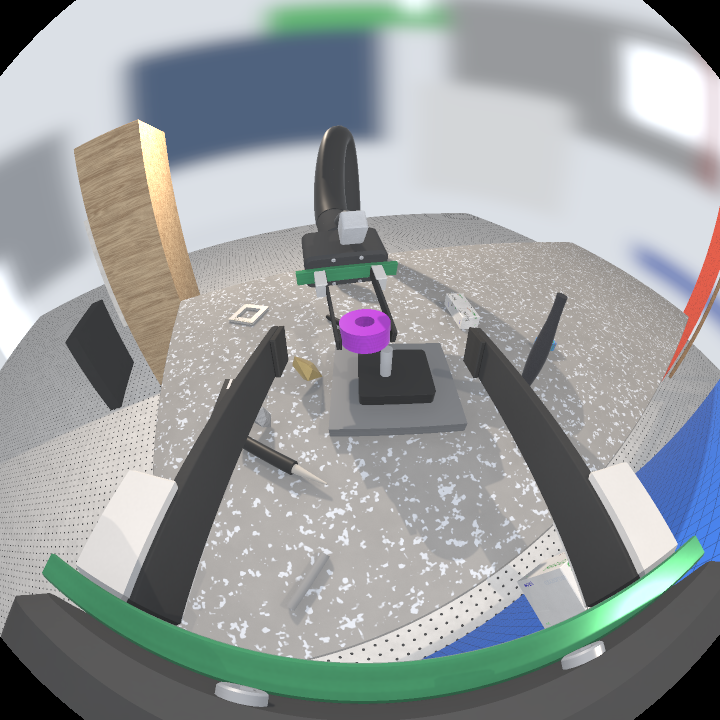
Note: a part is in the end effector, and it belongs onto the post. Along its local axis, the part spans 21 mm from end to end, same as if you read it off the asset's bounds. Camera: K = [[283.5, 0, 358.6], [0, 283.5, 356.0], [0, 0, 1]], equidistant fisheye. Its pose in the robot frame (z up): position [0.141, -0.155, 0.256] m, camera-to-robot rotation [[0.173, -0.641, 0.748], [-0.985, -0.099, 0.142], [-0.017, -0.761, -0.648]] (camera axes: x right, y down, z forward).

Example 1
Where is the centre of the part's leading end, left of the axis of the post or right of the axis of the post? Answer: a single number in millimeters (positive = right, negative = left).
-22.8
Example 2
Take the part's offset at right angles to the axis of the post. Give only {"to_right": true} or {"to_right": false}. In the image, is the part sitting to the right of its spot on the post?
{"to_right": false}
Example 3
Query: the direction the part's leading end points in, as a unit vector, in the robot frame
[-0.03, -0.03, -1.00]
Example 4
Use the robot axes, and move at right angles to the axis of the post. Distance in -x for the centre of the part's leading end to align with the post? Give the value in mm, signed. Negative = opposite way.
-7.7
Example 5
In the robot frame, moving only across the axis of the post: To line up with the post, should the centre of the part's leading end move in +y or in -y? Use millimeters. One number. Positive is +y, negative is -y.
-22.1
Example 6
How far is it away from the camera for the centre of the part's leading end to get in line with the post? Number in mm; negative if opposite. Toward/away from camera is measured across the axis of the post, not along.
5.2
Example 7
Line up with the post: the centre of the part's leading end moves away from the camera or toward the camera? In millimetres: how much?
Away, 5.2 mm
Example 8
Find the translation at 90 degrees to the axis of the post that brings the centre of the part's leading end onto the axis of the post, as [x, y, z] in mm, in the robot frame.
[7.7, -22.1, 0.0]
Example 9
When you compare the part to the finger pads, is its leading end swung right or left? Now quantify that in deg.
Right, 1°
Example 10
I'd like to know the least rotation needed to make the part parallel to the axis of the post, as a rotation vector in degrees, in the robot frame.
[2, -2, 0]
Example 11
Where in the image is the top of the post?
(386, 349)
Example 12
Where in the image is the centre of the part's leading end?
(365, 338)
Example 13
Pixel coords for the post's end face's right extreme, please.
(392, 349)
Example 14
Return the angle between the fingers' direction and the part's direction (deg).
72°
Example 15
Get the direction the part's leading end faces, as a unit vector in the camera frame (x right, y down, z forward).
[0.05, 0.78, 0.62]
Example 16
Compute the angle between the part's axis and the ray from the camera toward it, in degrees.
55°
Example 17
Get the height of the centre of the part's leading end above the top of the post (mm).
16.7 mm
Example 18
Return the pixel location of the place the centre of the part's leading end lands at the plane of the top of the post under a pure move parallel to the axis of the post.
(365, 351)
